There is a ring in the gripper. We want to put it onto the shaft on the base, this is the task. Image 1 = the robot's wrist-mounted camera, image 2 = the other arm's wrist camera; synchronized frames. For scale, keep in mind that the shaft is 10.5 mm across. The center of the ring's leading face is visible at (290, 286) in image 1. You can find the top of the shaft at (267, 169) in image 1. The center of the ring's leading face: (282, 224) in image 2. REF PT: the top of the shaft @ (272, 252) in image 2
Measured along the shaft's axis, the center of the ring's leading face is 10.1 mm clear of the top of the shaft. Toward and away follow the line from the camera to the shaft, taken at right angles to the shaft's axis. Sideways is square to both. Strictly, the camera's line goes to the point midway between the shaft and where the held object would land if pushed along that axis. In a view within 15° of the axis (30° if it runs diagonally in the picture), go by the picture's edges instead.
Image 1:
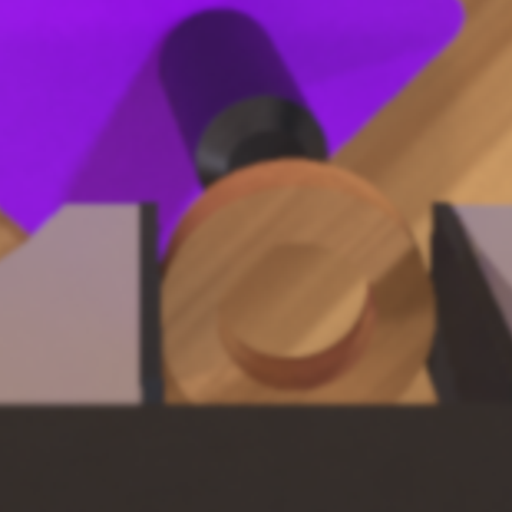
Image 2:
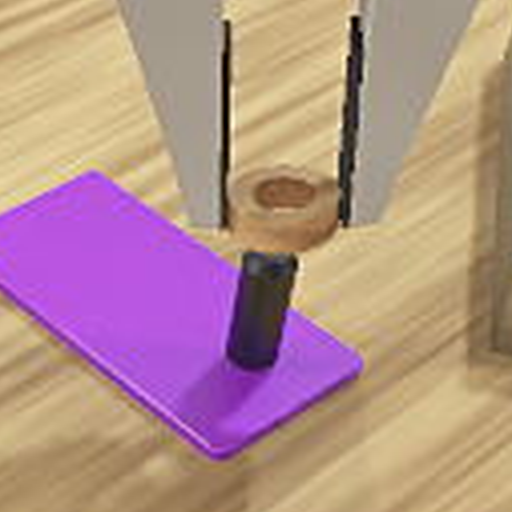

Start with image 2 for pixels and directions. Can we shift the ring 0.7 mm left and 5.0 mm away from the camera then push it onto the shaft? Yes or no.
No. Swing the ring's tail end 7.4° right and 3.6° towards the camera, pivoting on its leading end. Then make that move, and push it straight on.
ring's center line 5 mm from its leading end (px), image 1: (295, 311)
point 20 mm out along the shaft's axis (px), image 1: (320, 280)
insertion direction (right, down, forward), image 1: [-0.12, -0.35, 0.93]
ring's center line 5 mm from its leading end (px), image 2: (283, 200)
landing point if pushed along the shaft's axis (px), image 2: (272, 270)
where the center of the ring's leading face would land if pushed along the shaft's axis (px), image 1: (265, 230)
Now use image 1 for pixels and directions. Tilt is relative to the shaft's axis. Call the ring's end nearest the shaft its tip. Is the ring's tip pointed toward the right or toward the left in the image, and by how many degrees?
Toward the right, 4.3°
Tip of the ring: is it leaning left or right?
Right.
